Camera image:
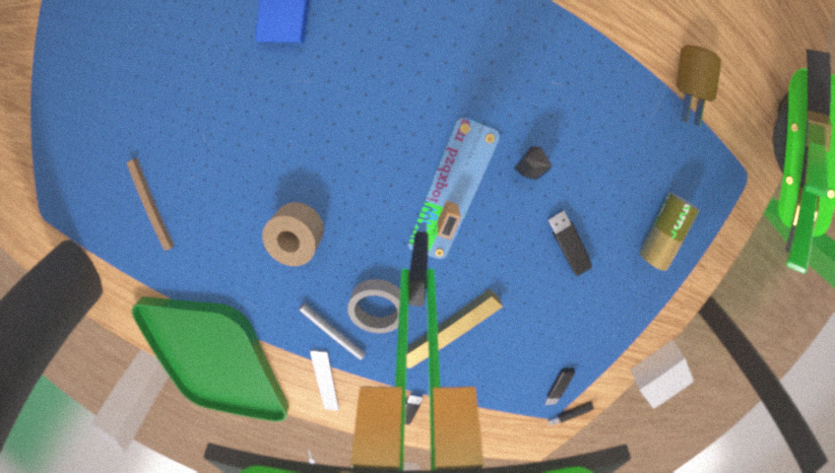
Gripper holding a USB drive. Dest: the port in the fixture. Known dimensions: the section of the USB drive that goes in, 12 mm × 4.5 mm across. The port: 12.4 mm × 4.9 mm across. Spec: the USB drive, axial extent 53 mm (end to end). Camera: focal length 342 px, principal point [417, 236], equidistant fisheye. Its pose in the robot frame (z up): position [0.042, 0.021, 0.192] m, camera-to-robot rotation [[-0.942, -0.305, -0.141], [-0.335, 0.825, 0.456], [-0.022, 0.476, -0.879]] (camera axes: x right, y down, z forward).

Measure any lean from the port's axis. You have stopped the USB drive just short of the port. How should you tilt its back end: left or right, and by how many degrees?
Right, 3°
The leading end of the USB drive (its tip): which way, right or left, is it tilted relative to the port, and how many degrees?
Right, 3°
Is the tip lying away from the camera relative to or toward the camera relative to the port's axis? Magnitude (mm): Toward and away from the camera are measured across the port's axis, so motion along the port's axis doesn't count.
0 mm
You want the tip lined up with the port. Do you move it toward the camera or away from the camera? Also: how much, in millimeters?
0 mm
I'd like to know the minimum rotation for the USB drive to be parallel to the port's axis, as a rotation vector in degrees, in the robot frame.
[4, -1, 0]
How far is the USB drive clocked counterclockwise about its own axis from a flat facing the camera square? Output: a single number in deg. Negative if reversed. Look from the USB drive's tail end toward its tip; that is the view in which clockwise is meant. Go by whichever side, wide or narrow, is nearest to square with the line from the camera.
4
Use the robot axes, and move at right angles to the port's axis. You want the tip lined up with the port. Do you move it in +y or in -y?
-y
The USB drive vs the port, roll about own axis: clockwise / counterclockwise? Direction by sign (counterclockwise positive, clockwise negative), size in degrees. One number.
19
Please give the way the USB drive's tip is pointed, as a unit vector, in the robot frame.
[-0.02, -0.06, -1.00]
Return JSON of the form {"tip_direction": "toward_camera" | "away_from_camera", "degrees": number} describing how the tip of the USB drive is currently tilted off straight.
{"tip_direction": "toward_camera", "degrees": 3}
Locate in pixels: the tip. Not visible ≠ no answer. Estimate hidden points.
[422, 231]
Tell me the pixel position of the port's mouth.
[449, 226]
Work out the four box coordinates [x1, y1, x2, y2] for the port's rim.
[441, 215, 457, 236]
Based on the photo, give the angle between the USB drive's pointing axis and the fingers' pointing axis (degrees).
5°
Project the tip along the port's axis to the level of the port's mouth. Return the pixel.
[422, 228]
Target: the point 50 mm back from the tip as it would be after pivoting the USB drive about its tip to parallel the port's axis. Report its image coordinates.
[421, 285]
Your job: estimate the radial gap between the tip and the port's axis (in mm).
15 mm
